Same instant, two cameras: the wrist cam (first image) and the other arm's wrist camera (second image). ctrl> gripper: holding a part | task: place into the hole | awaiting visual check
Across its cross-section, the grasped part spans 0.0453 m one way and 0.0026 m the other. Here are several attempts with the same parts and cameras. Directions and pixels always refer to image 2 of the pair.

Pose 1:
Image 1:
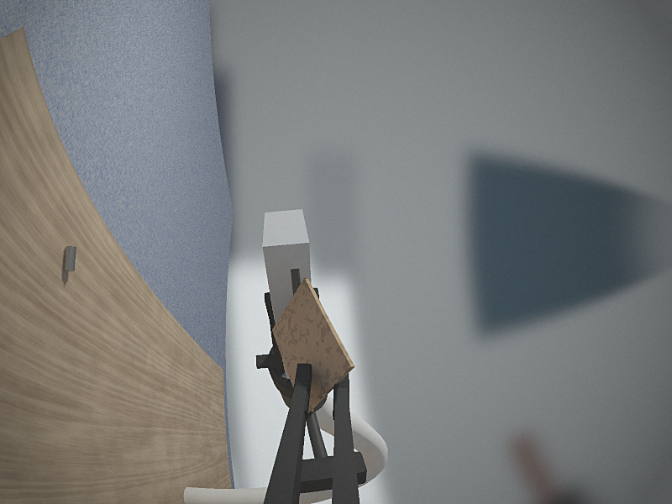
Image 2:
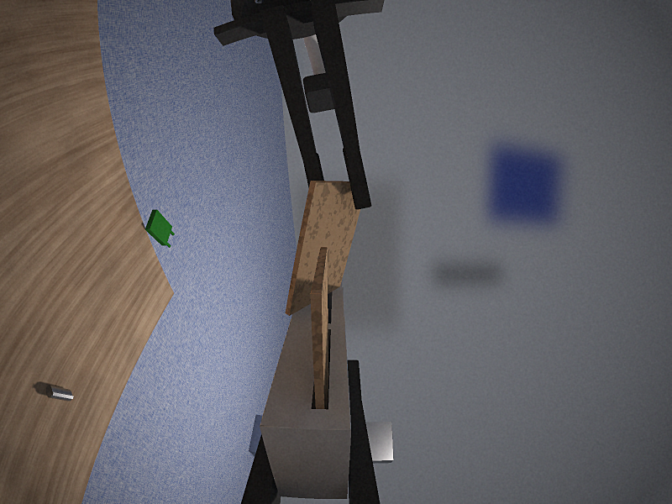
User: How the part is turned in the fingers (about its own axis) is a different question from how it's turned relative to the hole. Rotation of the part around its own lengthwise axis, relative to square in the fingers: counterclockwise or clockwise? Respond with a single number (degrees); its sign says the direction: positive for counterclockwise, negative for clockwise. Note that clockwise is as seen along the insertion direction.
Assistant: -34.2
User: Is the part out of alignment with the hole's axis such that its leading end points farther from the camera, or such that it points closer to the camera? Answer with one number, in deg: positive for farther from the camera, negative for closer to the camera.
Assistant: 7.2
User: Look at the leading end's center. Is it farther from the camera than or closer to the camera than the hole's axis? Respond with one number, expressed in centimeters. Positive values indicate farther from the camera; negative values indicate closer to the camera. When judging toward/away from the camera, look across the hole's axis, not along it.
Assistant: -0.11
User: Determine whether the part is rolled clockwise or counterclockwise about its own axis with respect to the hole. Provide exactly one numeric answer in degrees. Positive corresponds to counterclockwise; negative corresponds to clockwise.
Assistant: -31.3

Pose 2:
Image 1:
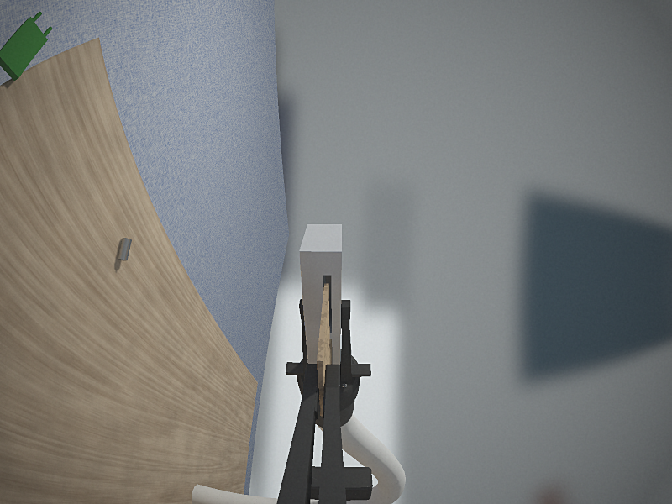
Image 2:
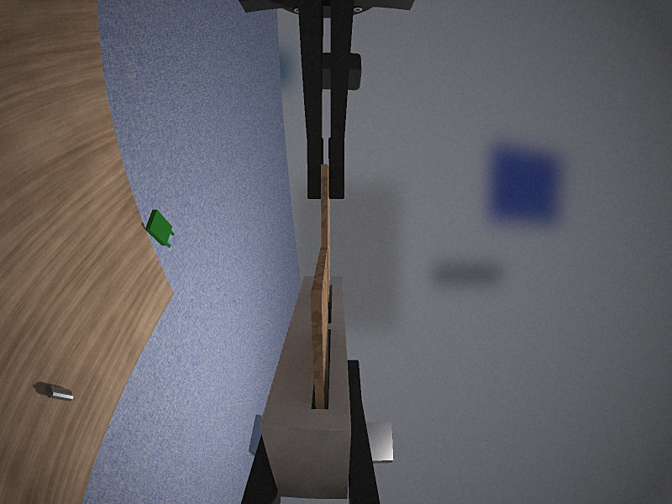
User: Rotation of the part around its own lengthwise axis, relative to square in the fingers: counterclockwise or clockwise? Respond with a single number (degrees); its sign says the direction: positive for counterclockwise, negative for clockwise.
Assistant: 0.0
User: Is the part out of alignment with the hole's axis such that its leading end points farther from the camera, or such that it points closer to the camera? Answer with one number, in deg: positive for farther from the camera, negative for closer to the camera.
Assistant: 0.0
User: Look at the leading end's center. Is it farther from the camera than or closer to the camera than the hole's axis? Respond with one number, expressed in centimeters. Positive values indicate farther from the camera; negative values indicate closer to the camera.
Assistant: 0.00
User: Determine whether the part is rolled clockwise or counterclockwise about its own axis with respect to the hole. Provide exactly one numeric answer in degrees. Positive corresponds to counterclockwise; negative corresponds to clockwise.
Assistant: 0.0

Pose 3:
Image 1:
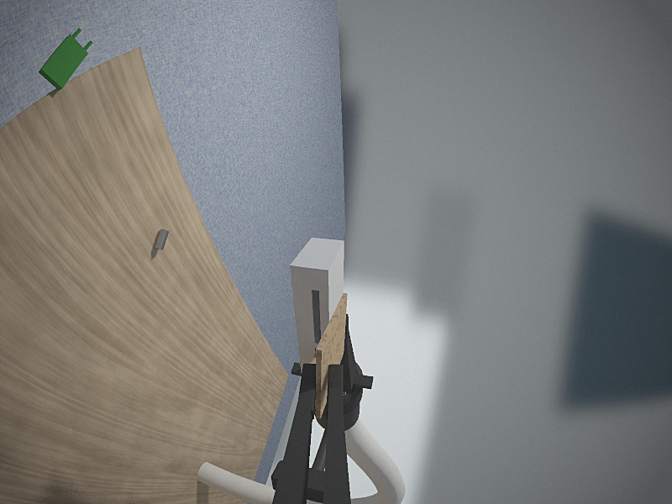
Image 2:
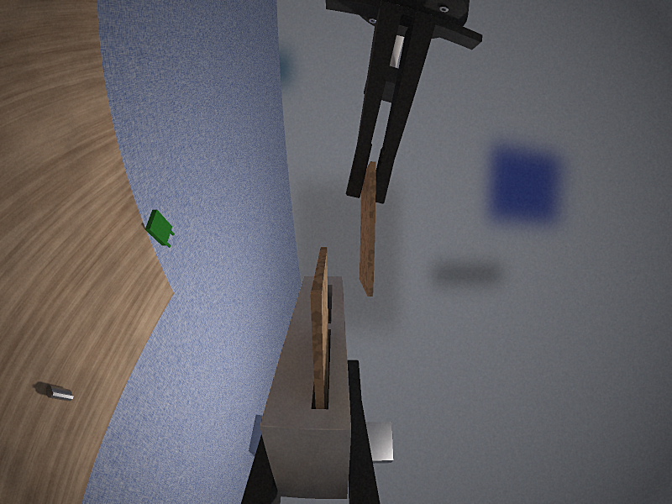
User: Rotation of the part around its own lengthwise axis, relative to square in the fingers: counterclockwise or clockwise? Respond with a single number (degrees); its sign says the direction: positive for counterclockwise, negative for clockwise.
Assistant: -2.1
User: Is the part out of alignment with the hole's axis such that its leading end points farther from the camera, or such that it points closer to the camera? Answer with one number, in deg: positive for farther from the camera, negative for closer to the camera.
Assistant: -10.3
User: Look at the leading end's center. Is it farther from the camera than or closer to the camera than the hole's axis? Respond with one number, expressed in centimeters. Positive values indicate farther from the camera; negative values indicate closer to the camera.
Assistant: 0.52
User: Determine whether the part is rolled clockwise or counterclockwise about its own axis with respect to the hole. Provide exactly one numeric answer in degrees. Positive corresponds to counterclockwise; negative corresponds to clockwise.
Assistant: 0.0
